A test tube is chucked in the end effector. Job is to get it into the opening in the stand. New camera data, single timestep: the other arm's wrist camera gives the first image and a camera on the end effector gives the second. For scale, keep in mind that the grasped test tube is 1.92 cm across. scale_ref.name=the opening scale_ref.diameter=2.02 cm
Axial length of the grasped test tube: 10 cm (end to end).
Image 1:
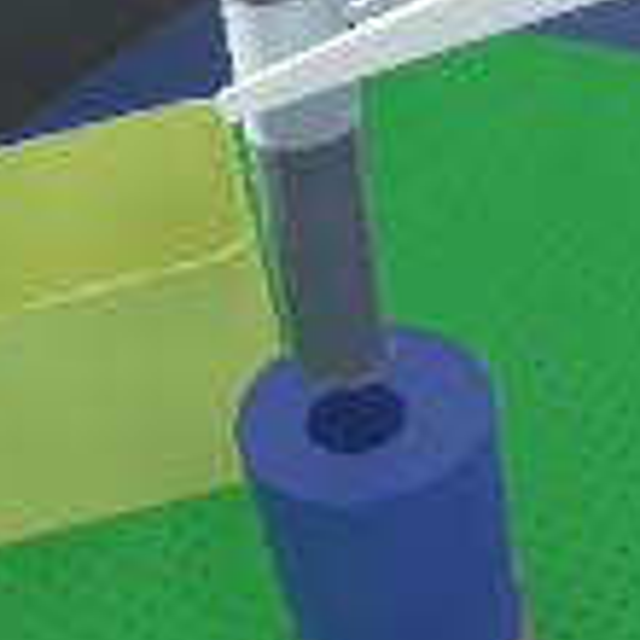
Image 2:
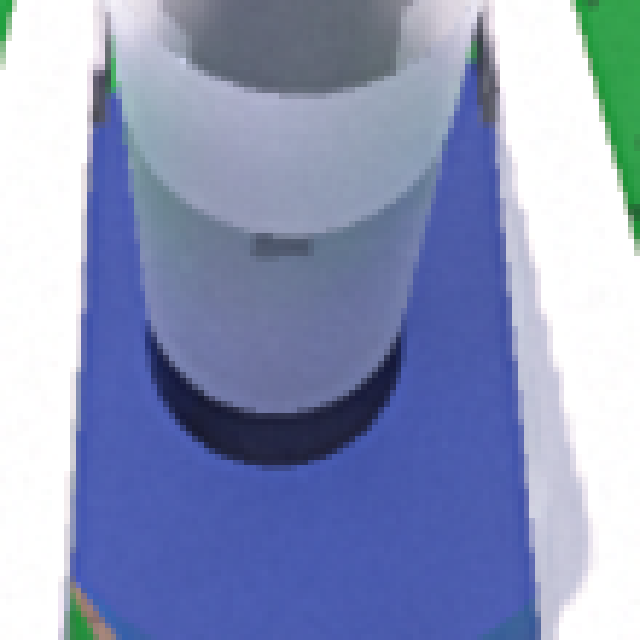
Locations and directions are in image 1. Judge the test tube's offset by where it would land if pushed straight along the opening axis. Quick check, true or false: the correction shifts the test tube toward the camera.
True
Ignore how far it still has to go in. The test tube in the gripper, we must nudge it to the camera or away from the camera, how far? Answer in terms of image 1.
To the camera, 0.9 mm.
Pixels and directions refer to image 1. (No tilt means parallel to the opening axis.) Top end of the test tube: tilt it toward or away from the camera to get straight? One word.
toward
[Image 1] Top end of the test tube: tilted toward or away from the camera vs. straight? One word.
away
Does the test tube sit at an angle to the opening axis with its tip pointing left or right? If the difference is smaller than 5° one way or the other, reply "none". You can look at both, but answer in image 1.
none
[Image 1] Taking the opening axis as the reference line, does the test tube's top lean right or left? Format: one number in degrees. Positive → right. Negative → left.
2
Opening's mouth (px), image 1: (356, 417)
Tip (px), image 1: (342, 361)
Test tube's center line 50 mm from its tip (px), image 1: (302, 121)
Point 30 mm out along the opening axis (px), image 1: (330, 293)
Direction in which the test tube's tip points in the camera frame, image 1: [0.03, 0.77, 0.64]
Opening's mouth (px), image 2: (275, 337)
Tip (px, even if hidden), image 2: (275, 284)
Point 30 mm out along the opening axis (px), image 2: (258, 237)
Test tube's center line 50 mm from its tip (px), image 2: (288, 68)
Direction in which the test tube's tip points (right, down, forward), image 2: [0.00, 0.40, 0.92]
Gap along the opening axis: 13.5 mm
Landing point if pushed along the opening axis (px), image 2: (282, 326)
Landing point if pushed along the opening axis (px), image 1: (354, 414)
